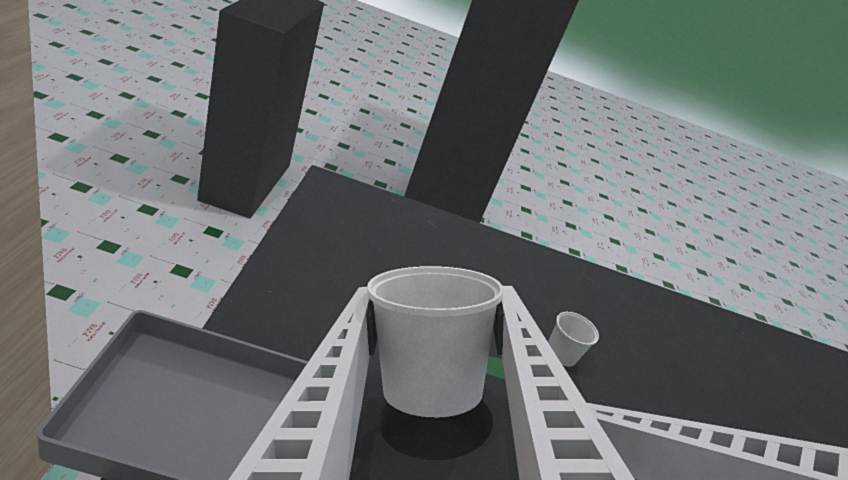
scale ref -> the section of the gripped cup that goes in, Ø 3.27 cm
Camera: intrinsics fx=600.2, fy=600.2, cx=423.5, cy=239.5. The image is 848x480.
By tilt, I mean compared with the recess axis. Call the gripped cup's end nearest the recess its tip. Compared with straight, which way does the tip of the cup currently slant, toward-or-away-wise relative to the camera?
Toward the camera
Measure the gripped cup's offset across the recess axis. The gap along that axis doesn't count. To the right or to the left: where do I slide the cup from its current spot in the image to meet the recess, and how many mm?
To the right, 0.7 mm
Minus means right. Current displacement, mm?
0.7 mm
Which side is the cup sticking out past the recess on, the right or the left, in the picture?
left
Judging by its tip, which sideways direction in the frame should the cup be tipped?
Right
